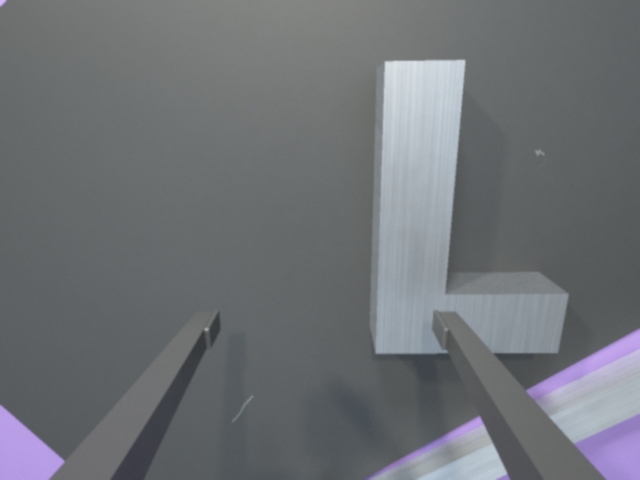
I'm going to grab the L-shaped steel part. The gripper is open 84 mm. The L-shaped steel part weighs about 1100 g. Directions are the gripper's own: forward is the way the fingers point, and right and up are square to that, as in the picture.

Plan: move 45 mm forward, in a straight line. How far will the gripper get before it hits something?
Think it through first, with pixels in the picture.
Path of the gripper's tip: (325, 319) to (325, 275)
Height above the table: 46 mm to 1 mm
After 20 mm, a finger hits the L-shaped steel part at (423, 305).
Answer: About 20 mm
